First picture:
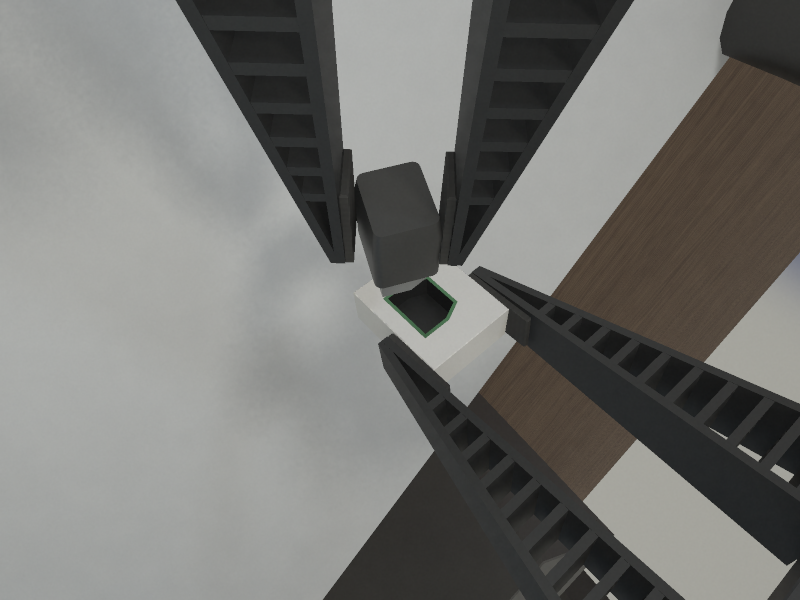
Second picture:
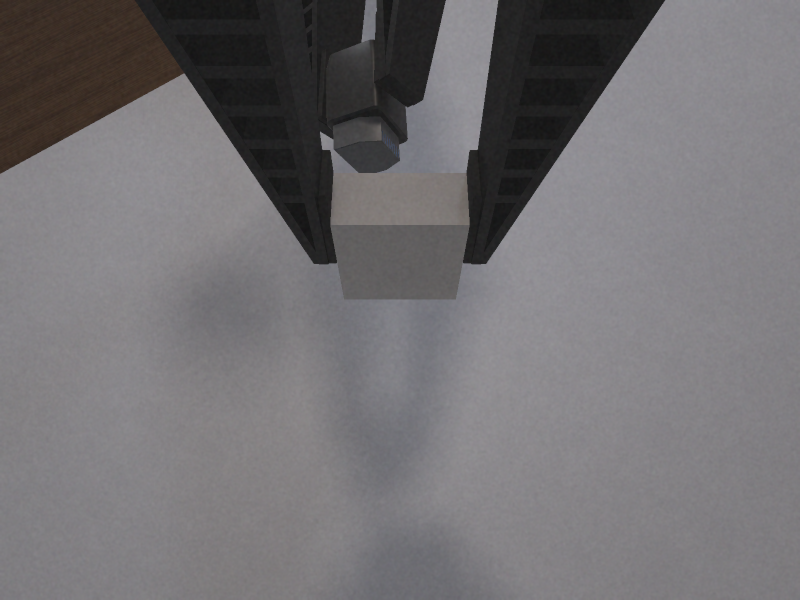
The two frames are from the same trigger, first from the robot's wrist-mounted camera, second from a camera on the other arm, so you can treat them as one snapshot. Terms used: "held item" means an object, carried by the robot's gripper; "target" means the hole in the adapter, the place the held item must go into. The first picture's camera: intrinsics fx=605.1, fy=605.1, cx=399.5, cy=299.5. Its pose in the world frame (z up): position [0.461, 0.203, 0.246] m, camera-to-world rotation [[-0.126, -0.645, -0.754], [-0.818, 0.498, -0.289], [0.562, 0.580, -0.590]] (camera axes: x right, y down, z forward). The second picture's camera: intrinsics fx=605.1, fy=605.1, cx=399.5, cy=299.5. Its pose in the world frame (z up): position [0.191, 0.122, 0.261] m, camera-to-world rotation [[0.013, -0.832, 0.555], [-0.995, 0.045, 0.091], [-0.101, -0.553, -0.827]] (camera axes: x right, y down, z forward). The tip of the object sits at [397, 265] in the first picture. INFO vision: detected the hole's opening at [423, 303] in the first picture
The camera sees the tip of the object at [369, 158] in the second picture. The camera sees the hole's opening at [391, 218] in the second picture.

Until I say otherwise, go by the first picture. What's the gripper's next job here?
Tilt the object's back end 2.7 degrees left and 8.5 degrees away from the camera, pivoting on its tip. Twist it 24.8 degrees counterclockwise, as seen from its back end. Shift the object 7.3 mm right and 2.1 mm away from the camera. Then push it straight in.
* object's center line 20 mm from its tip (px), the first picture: [397, 228]
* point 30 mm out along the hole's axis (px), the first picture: [421, 245]
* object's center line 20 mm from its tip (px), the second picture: [367, 102]
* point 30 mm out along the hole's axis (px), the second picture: [392, 137]
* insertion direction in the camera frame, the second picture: [0.00, 0.90, -0.44]
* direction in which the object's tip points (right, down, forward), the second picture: [0.06, 0.95, -0.31]
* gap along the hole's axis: 24.2 mm
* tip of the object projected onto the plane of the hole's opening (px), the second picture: [367, 224]
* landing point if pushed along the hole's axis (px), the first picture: [401, 309]
